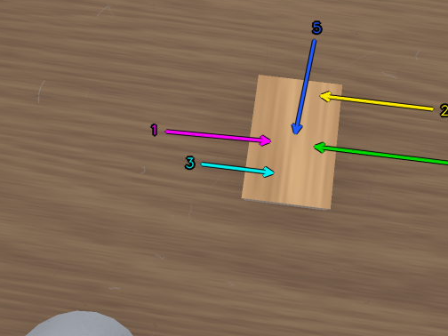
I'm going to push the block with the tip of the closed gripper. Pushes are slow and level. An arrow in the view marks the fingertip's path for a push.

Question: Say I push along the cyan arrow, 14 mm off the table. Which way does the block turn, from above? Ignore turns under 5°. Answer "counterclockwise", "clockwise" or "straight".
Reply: counterclockwise
